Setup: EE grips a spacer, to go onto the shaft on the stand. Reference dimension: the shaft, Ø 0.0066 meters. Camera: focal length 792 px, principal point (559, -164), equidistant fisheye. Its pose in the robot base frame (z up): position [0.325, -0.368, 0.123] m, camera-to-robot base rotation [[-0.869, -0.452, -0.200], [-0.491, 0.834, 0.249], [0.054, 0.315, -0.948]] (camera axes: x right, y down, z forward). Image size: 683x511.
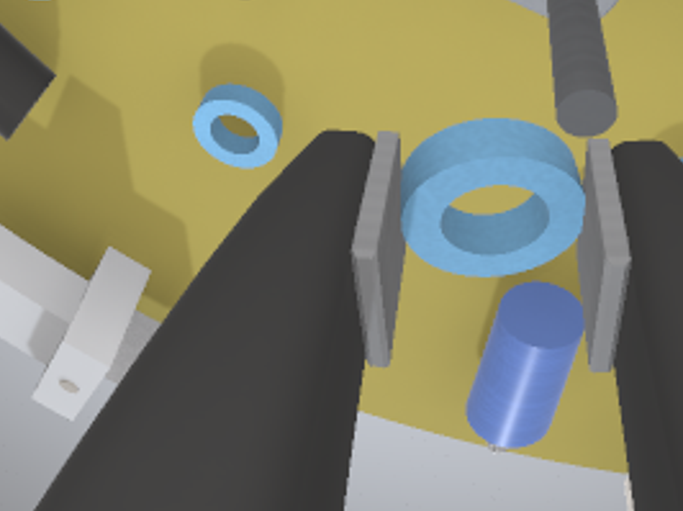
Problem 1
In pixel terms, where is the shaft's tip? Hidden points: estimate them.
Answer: (586, 114)

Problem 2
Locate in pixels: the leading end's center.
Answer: (488, 180)

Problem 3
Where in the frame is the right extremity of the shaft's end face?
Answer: (617, 112)

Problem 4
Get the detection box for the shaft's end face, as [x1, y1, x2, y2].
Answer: [556, 89, 617, 137]

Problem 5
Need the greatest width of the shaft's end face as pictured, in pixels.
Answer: 62 px

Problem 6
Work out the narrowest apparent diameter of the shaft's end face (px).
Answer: 47 px

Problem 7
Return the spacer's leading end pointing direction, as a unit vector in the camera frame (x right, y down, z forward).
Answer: [-0.18, -0.36, 0.91]

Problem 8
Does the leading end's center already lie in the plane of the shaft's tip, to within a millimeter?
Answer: no

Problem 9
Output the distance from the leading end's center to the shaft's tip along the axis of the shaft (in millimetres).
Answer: 8 mm

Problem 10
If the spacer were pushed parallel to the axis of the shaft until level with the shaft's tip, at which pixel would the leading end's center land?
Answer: (490, 131)

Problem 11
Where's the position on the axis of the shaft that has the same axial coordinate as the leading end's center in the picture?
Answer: (593, 162)

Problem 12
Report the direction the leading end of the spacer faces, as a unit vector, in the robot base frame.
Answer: [0.14, 0.01, -0.99]

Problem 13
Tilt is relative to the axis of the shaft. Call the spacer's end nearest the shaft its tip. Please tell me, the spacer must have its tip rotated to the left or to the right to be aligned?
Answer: To the right.

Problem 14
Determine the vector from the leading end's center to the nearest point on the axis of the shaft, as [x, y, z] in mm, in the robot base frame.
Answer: [-8.0, -7.0, 0.0]

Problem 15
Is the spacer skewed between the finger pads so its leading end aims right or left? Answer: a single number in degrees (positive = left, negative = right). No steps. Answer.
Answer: 7

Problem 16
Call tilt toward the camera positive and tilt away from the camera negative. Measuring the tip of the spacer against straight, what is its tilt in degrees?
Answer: +3°

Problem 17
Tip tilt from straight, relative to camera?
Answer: 3° toward the camera.

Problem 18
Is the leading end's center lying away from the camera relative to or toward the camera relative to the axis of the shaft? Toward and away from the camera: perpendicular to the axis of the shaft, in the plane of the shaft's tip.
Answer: away

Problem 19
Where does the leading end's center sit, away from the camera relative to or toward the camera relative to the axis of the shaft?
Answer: away

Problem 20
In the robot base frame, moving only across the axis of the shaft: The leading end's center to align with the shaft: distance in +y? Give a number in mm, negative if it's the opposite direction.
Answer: -7
